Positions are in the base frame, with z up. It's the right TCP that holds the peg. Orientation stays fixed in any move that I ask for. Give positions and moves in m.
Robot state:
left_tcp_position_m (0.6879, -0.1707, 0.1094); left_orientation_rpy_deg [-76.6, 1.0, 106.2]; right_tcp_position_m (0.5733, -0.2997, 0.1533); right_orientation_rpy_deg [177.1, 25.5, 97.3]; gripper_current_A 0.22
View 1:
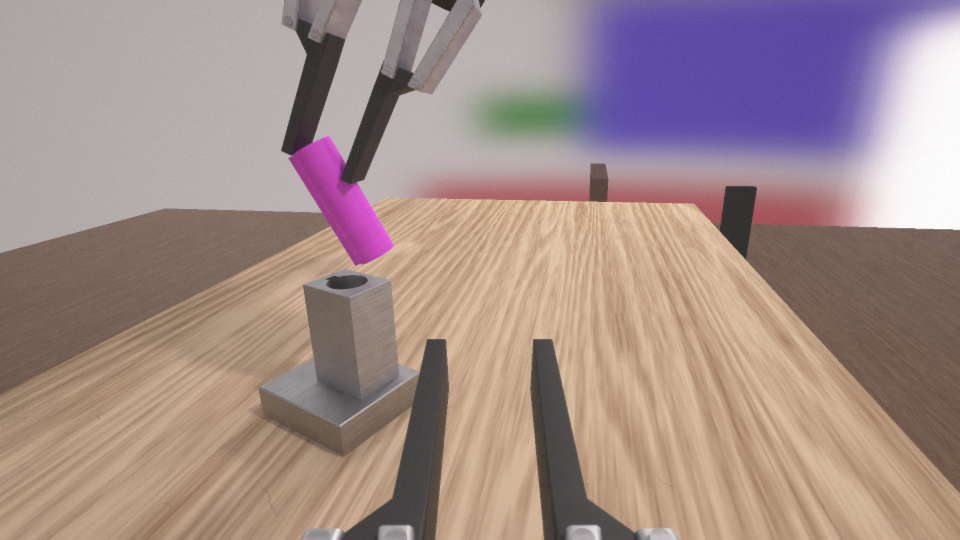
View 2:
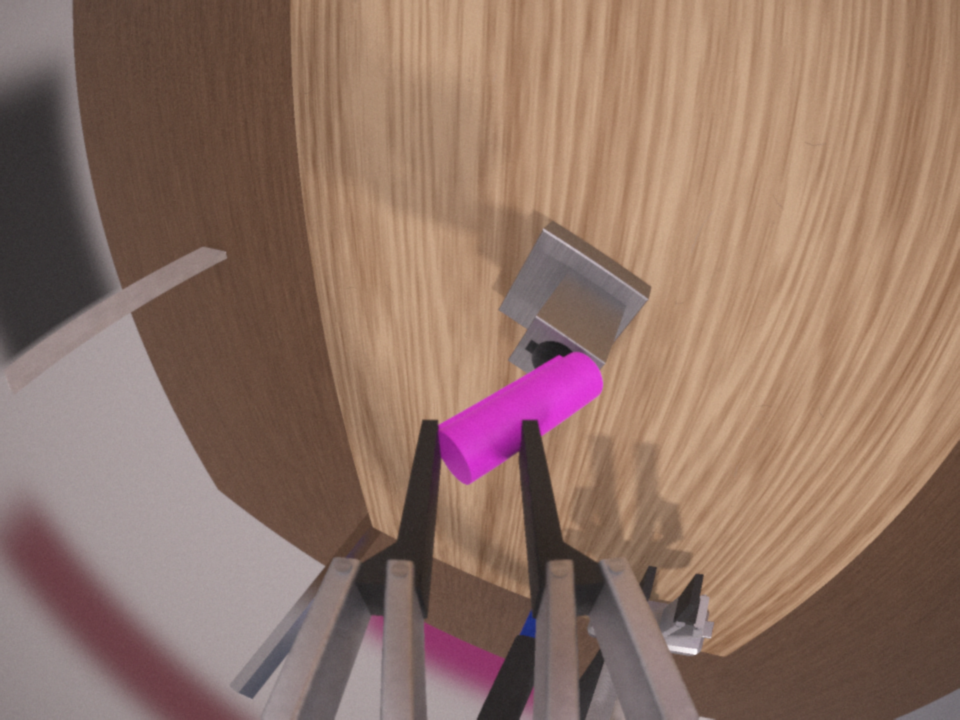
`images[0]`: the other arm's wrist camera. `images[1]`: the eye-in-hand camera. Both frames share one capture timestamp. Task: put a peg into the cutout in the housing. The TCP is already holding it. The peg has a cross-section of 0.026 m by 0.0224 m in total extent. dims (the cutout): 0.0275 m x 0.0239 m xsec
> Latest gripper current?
0.22 A
